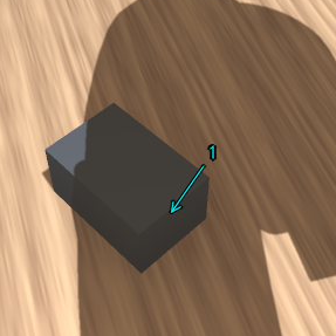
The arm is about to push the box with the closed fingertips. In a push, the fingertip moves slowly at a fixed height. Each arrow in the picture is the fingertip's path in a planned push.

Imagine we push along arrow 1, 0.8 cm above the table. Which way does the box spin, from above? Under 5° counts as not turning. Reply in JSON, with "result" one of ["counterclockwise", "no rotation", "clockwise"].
{"result": "clockwise"}
